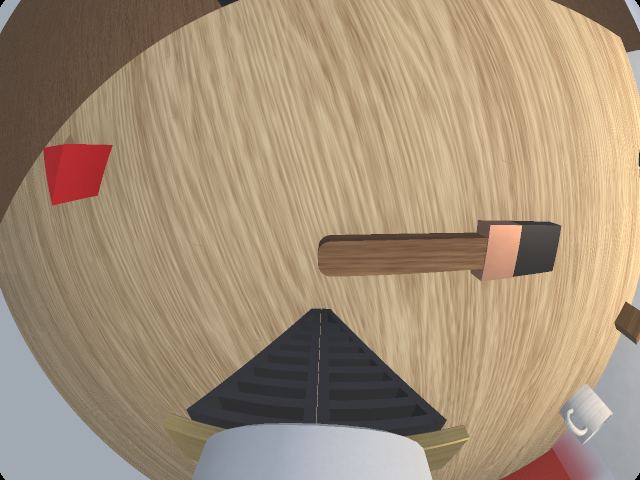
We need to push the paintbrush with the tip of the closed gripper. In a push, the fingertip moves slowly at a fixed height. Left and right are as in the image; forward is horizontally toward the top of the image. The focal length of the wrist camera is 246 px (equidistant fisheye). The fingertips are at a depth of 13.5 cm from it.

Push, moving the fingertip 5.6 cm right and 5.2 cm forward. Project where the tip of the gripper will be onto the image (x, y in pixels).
[429, 227]

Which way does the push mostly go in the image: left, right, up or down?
right

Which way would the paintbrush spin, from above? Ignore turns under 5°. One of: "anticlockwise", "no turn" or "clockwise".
clockwise
